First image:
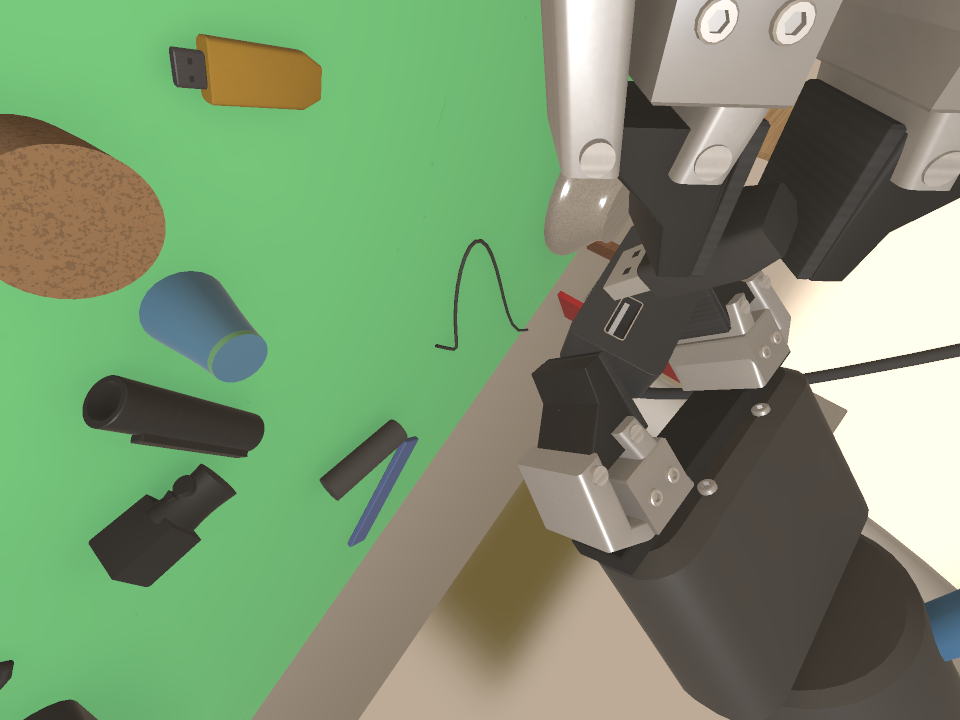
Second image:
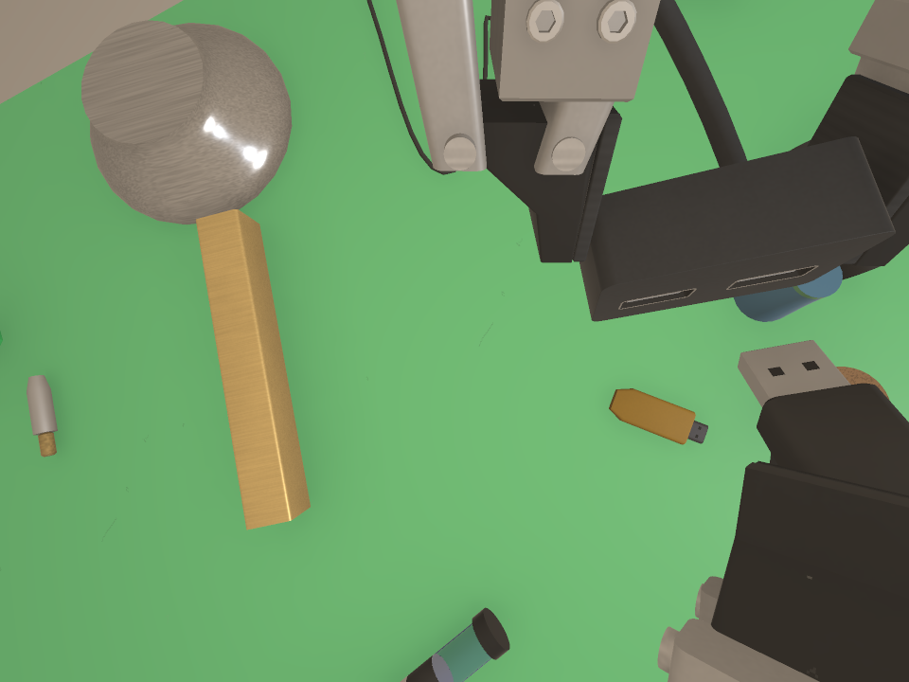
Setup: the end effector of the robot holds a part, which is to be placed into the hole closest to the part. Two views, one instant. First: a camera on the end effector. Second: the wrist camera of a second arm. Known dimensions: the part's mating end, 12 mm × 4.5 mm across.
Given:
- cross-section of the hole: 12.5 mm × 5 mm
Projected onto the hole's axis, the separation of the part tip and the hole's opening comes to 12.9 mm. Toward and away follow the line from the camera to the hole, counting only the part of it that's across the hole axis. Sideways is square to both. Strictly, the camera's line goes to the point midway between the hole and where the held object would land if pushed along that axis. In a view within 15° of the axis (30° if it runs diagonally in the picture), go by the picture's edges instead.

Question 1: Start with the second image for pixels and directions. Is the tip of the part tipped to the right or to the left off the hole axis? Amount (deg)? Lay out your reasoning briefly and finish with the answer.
Tip at (773, 353)
20 mm back along its center line: (841, 448)
If it were straight, that would be at (807, 464)
The difference has a component of 37.4 px to the right
At about 7.81 px/mm, that's 37.4 / 7.81 = 4.8 mm
Its tail end leans asin(4.8 / 20) = 14° that way, so its tip points to the left
Answer: Left, 14 deg

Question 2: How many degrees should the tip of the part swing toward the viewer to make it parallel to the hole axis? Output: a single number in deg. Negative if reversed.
30

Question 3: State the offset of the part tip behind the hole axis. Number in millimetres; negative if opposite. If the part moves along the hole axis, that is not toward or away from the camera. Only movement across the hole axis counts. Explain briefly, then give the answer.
The second image: tip at (773, 353), hole at (770, 278)
The first image: tip at (618, 275), hole at (623, 317)
Let g be the gap along the axis, d the offset away from the second image's camera, and s the offset to the right in the second image
s ≈ -2.8 mm
In the second image it looks 13.7 mm out along the axis: 0.98 g + 0.21 d = 13.7
In the first image it looks -5.7 mm across the axis (right is positive): -0.9 d + 0.44 s = -5.7
Solving: g = 12.9 mm, d = 5.0 mm
Answer: 5.0

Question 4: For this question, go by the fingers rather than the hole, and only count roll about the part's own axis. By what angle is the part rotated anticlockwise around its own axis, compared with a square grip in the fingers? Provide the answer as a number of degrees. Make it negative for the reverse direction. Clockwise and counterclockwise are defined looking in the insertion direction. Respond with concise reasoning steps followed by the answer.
Across its tip, its midline runs from (738, 359) to (810, 346)
Square in the fingers, that would run from (741, 369) to (808, 335)
So it's rolled about 33° clockwise
Answer: -33

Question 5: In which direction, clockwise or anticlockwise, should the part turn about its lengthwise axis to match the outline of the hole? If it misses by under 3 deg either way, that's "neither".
neither
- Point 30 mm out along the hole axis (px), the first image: (669, 238)
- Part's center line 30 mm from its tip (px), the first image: (746, 231)
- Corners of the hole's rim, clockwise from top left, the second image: (727, 289), (737, 280), (817, 265), (801, 275)
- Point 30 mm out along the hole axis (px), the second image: (824, 448)
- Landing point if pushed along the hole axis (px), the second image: (753, 288)
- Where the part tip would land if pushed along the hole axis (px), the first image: (604, 305)

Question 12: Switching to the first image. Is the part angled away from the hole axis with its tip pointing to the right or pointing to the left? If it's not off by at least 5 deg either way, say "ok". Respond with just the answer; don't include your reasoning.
Left

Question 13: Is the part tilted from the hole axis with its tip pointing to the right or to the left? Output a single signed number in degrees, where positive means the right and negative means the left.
-33
